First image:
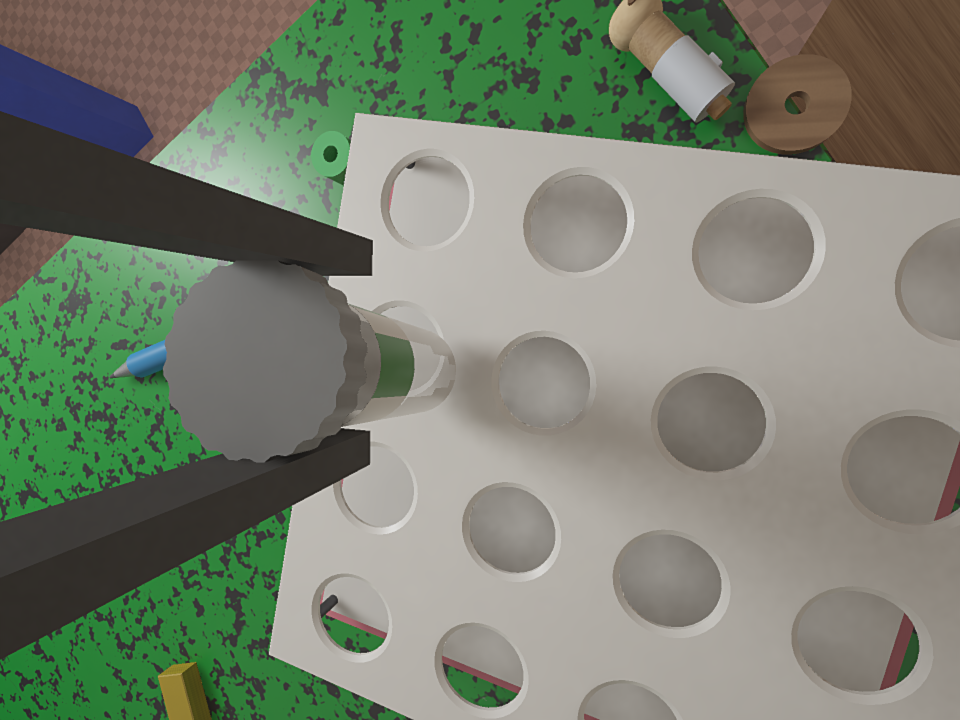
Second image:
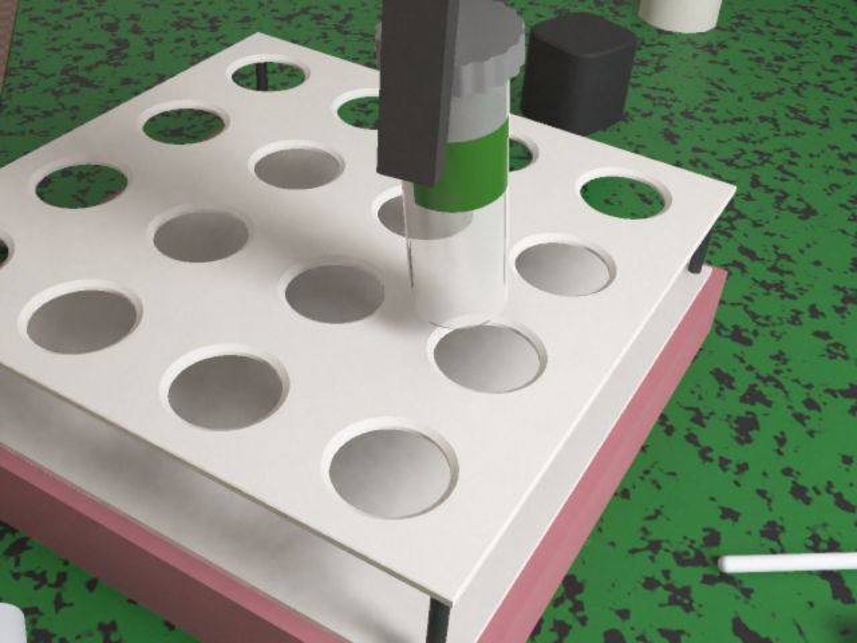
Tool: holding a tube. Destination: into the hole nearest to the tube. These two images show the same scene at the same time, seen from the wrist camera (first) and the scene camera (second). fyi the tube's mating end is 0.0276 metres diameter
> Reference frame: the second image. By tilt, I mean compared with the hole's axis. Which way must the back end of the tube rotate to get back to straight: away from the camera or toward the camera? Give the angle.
Away from the camera, 5.0°
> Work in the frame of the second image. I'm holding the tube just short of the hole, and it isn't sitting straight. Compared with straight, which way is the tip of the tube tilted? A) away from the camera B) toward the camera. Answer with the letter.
A
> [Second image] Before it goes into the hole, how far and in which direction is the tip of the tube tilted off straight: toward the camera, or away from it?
5.0° away from the camera
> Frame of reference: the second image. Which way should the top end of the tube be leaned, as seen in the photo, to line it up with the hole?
Right
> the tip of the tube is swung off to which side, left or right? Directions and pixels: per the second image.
right
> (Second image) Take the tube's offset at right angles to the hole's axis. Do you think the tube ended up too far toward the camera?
No
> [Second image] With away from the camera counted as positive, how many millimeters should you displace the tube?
-8.7 mm
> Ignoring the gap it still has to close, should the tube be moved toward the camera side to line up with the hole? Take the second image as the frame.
Yes
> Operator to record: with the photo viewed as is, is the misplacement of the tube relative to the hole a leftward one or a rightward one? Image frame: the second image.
Leftward
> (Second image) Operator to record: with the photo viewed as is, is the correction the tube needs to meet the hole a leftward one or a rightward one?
Rightward
